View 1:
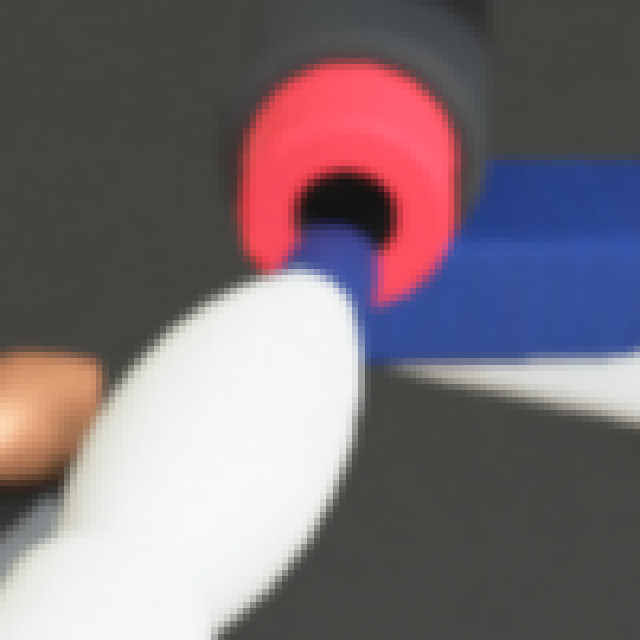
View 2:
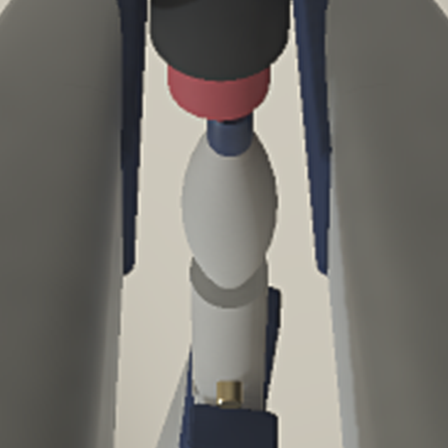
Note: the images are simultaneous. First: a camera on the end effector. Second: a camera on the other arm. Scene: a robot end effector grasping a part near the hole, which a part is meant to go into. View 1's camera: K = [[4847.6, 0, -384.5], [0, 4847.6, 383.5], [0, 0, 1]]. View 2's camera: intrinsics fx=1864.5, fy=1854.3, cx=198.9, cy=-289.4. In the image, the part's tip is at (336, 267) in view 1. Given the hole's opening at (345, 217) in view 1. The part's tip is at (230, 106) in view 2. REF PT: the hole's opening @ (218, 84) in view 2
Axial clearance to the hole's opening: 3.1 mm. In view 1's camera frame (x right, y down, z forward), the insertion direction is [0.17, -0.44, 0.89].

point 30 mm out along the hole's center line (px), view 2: (217, 294)
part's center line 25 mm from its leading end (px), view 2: (229, 231)
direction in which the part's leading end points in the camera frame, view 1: [0.37, -0.41, 0.83]
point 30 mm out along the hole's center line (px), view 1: (320, 541)
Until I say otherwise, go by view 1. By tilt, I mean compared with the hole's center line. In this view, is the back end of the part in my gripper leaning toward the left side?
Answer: Yes
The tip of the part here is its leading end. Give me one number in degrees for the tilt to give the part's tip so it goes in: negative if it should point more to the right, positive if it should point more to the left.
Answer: +12°
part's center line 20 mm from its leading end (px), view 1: (208, 467)
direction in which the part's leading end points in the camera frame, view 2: [-0.01, -0.66, -0.75]
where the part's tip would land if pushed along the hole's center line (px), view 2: (230, 82)
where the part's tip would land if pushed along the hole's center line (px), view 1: (338, 237)
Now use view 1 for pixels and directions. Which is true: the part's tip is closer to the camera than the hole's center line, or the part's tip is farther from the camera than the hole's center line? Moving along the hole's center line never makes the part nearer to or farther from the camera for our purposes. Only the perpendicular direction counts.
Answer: farther
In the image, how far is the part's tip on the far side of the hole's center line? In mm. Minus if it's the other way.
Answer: 1
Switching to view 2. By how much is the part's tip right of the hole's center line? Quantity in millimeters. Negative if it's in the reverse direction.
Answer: 1
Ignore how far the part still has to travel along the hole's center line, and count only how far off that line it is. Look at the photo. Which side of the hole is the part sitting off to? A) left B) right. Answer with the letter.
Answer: B
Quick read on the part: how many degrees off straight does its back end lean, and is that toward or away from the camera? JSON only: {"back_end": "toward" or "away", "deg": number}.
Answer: {"back_end": "away", "deg": 12}
